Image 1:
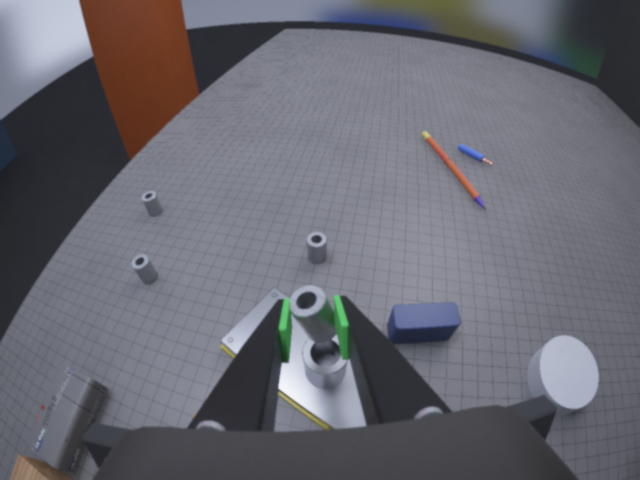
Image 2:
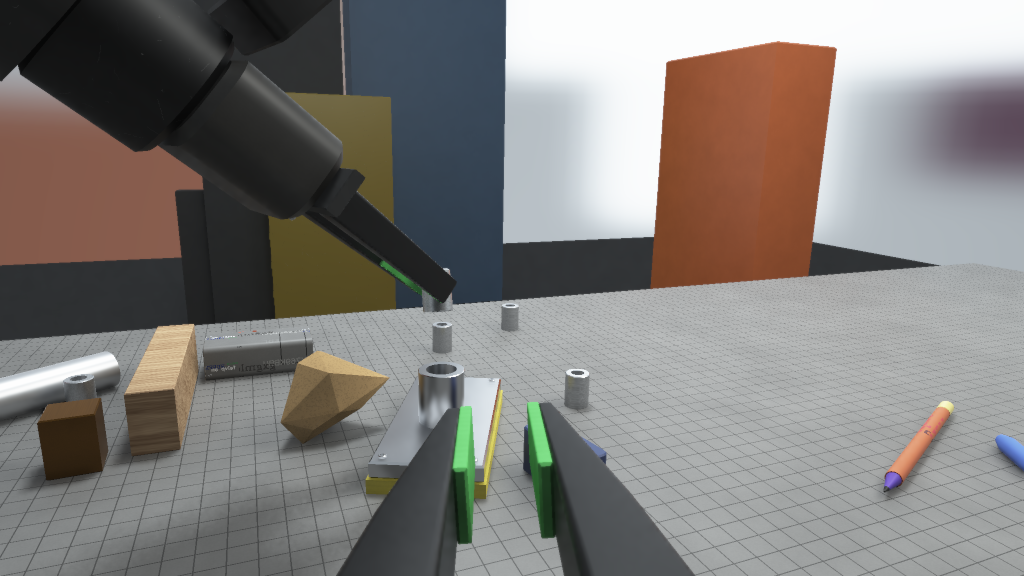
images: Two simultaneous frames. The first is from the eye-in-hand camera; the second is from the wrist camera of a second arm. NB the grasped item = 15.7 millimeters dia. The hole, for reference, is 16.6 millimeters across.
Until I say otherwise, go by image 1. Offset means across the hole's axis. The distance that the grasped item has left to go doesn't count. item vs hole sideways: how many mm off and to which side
1 mm, left
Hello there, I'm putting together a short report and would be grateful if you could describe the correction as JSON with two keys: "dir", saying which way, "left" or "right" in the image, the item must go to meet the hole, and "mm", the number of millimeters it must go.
{"dir": "right", "mm": 1}
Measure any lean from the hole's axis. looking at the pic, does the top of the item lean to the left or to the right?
left
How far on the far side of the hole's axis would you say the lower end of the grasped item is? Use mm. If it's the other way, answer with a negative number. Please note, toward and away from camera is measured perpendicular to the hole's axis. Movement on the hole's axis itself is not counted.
-1
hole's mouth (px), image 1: (325, 352)
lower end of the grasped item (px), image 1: (322, 327)
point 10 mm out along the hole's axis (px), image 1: (325, 345)
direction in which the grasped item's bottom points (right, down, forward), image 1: [0.30, 0.69, 0.66]
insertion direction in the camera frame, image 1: [0.01, 0.66, 0.75]
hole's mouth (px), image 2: (441, 369)
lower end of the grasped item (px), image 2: (438, 311)
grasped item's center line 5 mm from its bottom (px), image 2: (437, 302)
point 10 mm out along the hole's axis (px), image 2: (441, 351)
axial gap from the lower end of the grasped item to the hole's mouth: 32 mm
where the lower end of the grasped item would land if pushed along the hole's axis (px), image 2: (438, 368)
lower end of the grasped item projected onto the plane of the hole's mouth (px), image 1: (322, 354)
